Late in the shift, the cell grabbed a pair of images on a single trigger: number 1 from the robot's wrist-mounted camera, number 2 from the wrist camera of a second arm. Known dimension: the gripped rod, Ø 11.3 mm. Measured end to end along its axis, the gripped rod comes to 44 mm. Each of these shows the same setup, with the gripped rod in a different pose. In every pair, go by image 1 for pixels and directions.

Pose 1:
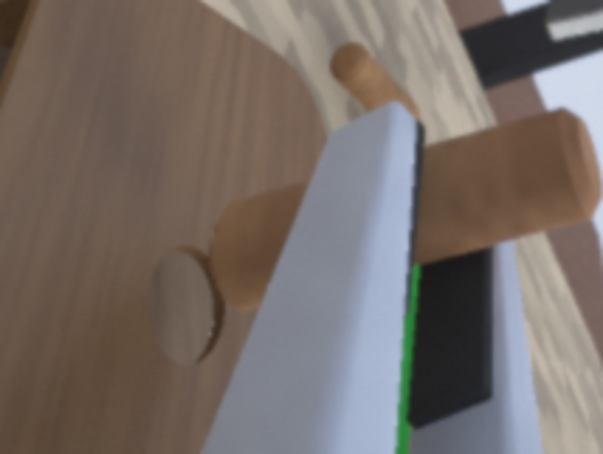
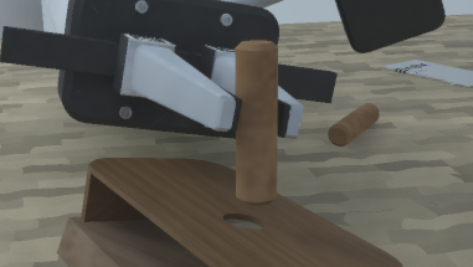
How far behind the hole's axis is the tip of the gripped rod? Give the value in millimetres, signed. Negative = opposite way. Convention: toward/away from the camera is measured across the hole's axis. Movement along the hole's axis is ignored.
0.2
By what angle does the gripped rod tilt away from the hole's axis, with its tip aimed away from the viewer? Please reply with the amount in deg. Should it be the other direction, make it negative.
-6.7
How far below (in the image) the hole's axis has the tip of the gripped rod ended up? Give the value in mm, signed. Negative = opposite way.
-2.5
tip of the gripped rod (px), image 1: [229, 256]
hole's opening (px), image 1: [188, 302]
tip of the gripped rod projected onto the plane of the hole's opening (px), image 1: [183, 278]
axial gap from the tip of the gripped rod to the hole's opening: 6.8 mm

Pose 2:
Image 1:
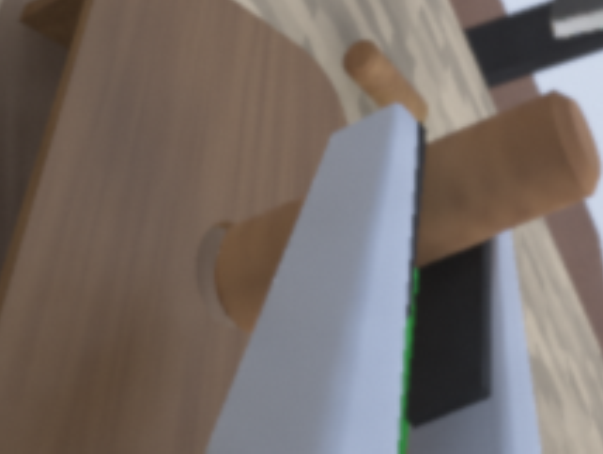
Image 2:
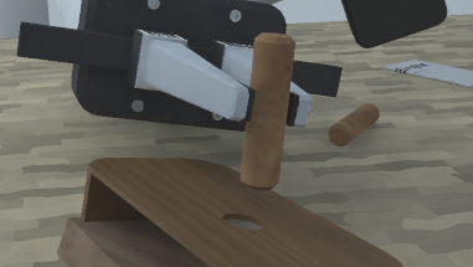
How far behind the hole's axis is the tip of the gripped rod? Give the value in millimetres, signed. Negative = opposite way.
-9.8
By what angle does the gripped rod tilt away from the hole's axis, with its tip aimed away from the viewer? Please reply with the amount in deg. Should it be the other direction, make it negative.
-6.4
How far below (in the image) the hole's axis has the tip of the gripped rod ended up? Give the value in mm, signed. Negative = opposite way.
1.1
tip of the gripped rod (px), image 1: [236, 280]
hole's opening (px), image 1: [230, 272]
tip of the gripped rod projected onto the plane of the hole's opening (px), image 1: [178, 307]
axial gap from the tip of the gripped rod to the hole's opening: 8.6 mm
